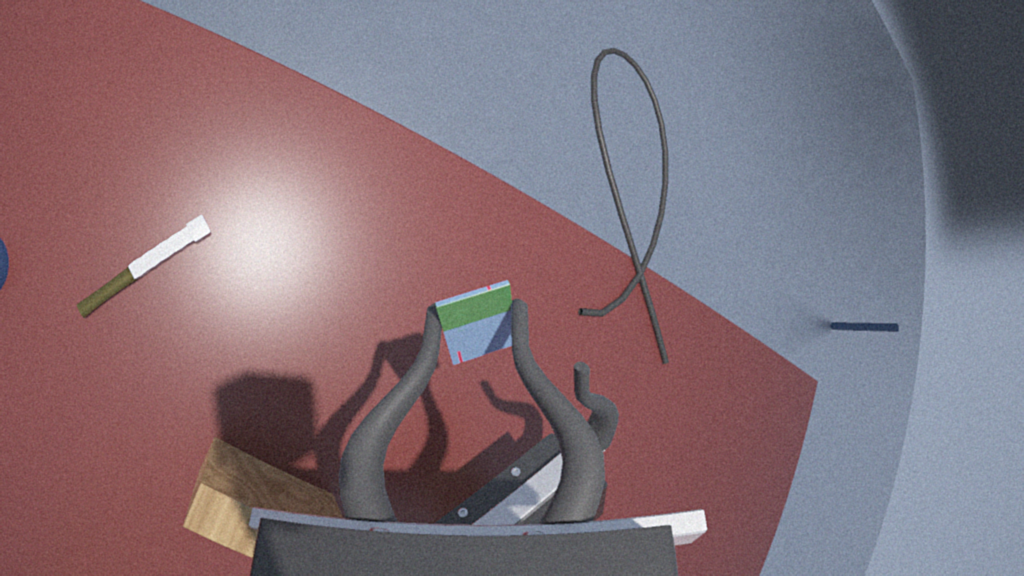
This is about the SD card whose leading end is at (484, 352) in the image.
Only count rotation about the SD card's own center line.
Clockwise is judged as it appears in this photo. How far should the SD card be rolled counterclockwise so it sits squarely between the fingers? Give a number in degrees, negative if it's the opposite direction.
-20
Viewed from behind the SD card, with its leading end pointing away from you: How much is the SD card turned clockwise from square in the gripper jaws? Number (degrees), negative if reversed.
-20
